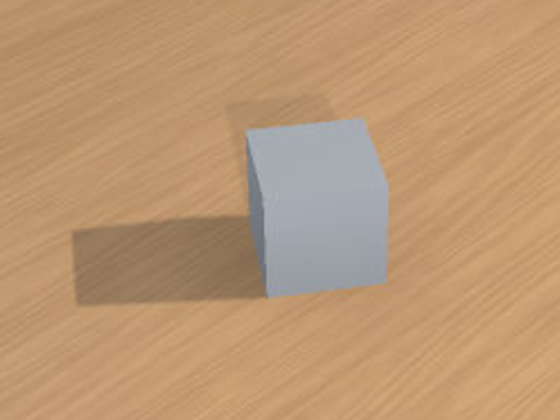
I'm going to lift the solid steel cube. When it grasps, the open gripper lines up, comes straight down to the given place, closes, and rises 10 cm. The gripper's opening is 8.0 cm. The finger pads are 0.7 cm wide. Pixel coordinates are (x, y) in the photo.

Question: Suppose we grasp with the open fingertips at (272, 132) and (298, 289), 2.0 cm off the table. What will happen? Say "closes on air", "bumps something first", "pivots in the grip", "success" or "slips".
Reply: success
